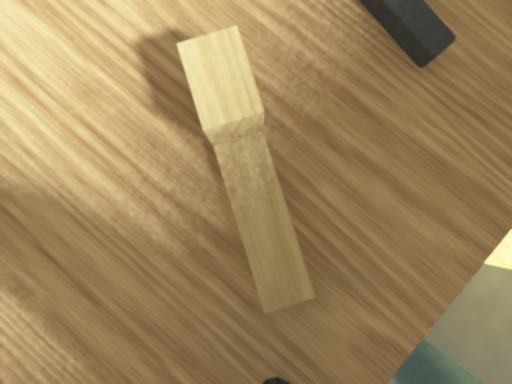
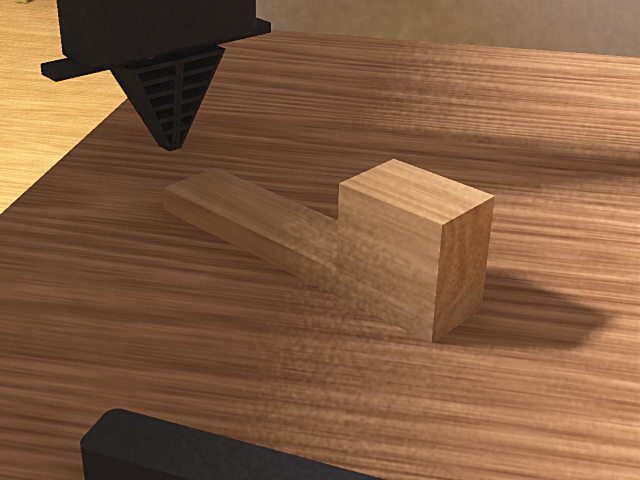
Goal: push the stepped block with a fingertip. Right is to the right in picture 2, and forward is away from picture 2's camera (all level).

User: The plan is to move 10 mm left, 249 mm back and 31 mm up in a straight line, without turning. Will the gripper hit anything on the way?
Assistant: No
